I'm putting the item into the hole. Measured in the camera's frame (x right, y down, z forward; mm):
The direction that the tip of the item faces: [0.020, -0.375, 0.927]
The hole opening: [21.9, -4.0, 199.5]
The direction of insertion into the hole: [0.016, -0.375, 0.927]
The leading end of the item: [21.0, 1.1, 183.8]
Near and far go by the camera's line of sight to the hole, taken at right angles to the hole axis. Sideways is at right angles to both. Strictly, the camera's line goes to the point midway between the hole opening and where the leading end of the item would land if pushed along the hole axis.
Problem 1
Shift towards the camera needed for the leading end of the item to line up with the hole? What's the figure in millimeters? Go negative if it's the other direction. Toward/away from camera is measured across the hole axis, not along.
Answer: -1.3

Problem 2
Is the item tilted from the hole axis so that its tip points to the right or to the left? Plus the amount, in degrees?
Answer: 0°

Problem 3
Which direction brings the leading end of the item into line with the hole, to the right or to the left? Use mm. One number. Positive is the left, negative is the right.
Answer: -0.3
